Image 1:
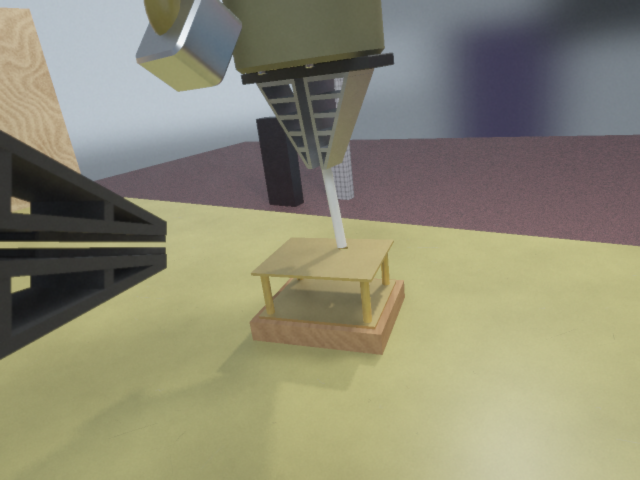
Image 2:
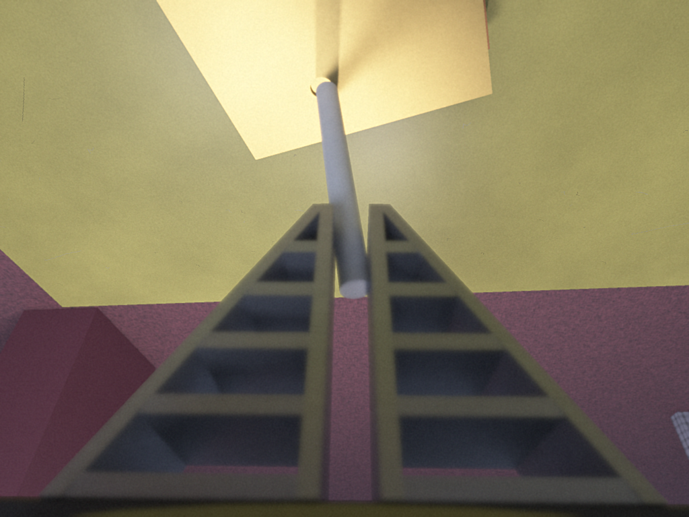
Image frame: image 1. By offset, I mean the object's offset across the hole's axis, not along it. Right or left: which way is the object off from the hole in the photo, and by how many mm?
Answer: Left, 0.6 mm

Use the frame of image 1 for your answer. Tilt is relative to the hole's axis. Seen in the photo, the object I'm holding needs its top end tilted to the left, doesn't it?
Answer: No

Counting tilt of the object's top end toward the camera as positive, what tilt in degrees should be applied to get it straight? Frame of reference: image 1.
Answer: 5°

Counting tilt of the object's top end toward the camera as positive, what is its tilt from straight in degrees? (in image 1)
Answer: -5°

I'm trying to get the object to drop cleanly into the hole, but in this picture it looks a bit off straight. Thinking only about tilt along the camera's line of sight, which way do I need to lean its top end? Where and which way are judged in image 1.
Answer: Toward the camera

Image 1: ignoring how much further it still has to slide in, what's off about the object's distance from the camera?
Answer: it's too far
